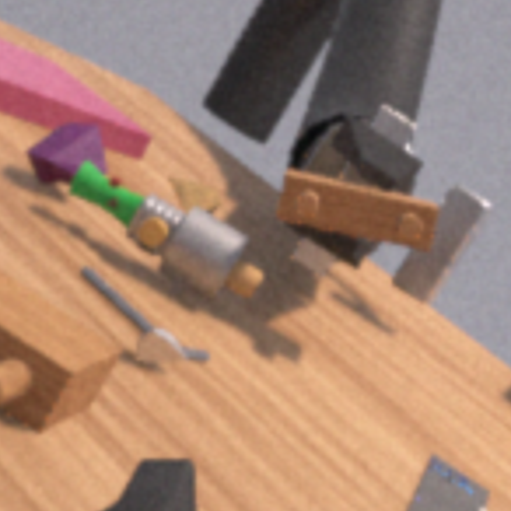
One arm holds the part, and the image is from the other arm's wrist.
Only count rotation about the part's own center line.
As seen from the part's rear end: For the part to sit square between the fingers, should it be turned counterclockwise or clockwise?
Counterclockwise

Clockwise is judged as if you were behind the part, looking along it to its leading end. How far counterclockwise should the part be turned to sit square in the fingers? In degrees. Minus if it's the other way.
19

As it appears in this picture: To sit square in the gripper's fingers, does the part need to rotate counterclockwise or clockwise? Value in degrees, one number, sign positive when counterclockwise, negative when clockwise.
-19

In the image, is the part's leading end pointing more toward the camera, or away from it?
Toward
